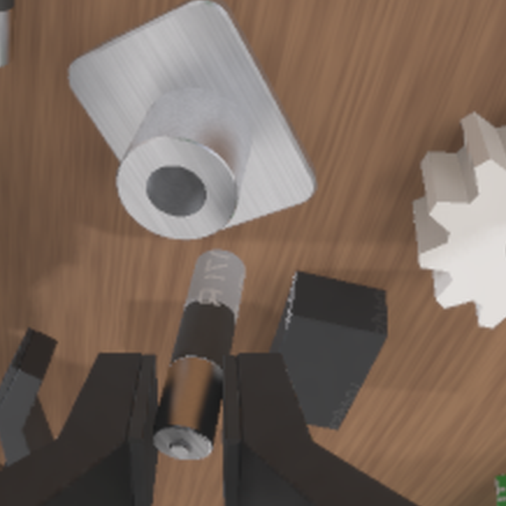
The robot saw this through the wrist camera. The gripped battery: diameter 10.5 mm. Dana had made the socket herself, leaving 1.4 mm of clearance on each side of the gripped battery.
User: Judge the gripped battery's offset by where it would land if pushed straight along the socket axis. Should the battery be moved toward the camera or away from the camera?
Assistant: toward the camera
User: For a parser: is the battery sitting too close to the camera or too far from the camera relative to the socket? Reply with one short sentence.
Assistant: It is too far from the camera.
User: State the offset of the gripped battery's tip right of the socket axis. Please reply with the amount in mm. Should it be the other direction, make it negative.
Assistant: 14
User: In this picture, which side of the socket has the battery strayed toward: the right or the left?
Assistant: It has strayed toward the right.
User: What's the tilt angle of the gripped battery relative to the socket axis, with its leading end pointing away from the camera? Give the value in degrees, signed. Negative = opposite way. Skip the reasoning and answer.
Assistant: -1
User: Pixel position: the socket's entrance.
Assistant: (175, 191)
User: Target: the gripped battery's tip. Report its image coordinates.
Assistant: (220, 267)
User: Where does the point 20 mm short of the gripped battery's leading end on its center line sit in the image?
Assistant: (205, 338)
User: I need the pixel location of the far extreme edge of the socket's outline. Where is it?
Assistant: (169, 215)
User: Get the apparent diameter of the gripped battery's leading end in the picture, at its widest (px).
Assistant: 48
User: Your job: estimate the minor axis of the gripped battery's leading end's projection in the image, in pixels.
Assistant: 35
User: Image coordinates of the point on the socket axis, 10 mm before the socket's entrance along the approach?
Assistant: (165, 219)
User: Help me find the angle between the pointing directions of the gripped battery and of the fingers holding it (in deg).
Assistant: 23
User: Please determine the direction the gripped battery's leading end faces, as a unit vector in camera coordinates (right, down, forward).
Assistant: [0.16, -0.60, 0.78]
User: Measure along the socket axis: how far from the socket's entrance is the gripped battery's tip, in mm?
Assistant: 10 mm
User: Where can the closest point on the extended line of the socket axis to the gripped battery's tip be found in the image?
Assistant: (165, 220)
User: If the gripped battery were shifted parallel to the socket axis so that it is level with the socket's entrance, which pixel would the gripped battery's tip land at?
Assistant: (228, 237)
